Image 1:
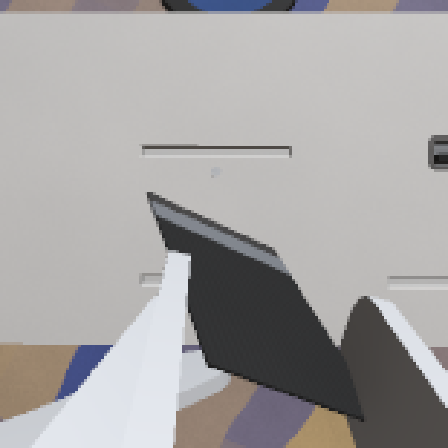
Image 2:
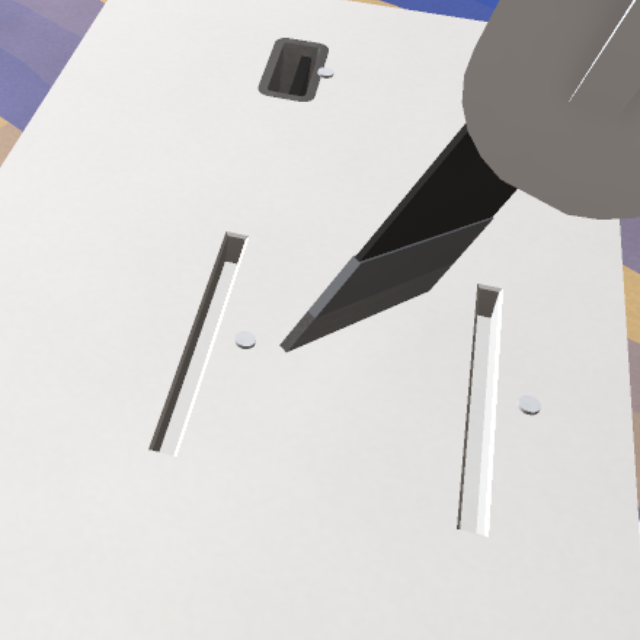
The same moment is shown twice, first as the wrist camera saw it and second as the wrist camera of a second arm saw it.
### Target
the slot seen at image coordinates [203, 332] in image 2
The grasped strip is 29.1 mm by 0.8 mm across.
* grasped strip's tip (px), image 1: [213, 223]
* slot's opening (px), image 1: [216, 151]
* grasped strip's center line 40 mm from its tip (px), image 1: [280, 352]
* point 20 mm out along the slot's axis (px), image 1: [217, 143]
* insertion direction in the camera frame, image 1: [0.02, 0.02, 1.00]
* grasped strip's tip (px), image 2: [362, 315]
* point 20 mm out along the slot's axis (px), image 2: [219, 168]
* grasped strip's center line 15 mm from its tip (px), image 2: [469, 191]
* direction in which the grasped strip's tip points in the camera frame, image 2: [-0.48, 0.73, 0.48]
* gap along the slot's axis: 7.2 mm
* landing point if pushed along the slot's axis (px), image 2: [350, 370]
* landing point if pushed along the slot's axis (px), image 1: [213, 222]
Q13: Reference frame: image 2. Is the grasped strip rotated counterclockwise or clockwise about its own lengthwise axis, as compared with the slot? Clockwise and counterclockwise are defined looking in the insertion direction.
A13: clockwise
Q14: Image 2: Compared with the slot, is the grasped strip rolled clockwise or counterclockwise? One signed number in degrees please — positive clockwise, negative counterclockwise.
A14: 29
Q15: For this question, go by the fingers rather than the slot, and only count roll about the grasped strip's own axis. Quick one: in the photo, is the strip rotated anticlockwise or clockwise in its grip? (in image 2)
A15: It's rotated clockwise in its grip.
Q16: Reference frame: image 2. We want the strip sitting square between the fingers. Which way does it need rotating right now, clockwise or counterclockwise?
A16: It needs rotating counterclockwise, by 18°.
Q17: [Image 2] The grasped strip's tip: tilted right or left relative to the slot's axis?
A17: left
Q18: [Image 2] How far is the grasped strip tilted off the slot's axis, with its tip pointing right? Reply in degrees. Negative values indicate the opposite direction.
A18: -26
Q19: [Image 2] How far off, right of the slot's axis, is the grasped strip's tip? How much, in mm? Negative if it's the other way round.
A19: 14.2
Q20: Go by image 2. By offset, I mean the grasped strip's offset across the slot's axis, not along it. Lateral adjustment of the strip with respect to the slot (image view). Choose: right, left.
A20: Left
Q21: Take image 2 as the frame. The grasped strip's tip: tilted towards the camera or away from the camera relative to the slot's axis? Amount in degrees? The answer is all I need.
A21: towards, 13°
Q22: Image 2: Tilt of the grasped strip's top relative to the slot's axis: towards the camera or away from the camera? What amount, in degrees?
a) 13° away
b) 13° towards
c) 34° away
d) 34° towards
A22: a
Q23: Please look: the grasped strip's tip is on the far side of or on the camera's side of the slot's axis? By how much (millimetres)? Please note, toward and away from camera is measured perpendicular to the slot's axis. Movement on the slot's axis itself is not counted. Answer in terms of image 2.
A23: camera's side, 1.7 mm
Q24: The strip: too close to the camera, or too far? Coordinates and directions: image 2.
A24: Too close
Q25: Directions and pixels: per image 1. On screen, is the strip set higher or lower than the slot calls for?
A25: lower
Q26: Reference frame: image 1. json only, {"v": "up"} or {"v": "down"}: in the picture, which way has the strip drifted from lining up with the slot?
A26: {"v": "down"}
